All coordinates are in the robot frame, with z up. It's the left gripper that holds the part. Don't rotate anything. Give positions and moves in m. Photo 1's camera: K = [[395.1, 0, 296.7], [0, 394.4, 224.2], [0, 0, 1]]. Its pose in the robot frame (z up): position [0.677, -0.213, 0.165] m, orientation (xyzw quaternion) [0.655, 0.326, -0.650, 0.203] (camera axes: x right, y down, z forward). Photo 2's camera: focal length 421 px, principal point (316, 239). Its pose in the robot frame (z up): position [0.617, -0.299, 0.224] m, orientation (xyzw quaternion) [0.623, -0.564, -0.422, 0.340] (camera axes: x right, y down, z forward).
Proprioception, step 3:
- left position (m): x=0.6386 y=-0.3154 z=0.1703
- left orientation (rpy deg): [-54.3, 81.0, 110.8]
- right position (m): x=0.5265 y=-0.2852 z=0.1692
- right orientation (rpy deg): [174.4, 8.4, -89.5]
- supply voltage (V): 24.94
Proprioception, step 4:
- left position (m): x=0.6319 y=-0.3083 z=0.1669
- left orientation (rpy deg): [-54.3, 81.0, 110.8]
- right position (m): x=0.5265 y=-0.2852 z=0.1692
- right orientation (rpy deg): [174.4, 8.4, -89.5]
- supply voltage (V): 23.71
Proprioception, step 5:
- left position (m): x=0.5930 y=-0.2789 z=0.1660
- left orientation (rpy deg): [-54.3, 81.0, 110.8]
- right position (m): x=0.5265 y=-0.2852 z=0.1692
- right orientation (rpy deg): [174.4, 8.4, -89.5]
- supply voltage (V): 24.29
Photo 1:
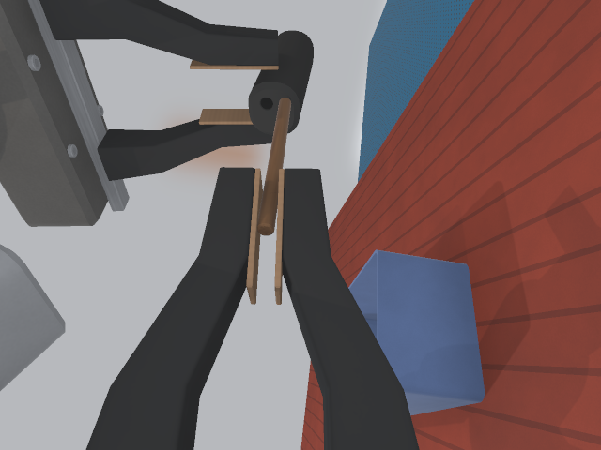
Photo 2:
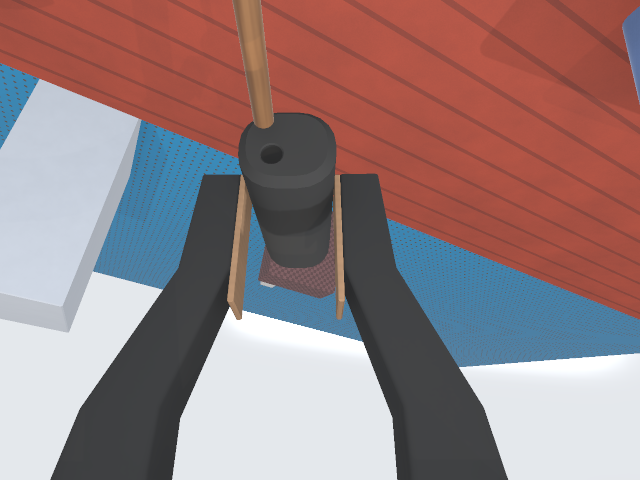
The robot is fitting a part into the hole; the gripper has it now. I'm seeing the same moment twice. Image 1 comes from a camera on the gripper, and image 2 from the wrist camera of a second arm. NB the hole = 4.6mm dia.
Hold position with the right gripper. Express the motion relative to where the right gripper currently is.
x=0.0000 y=0.0000 z=0.0000

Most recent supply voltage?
24.29 V
